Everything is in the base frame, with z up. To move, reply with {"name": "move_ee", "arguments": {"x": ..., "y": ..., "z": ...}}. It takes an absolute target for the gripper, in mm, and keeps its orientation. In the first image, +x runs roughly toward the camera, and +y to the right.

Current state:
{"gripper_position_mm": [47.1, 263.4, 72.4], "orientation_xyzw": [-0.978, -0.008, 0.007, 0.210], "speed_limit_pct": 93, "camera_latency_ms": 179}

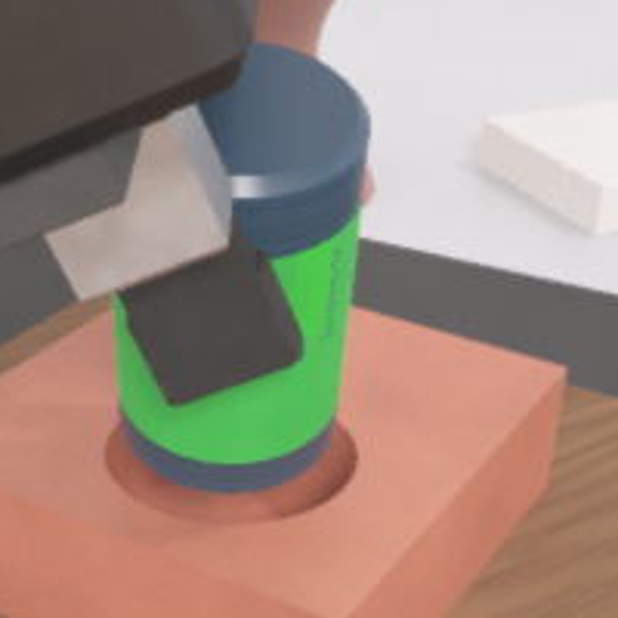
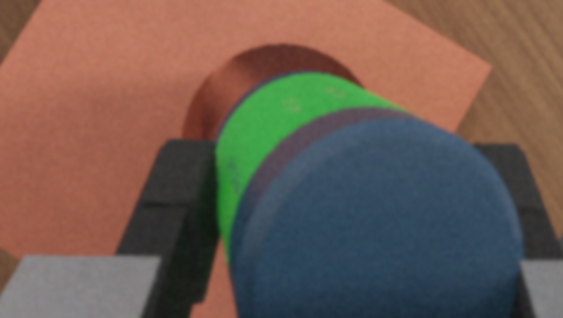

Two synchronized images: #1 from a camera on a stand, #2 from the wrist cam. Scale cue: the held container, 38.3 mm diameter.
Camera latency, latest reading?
179 ms
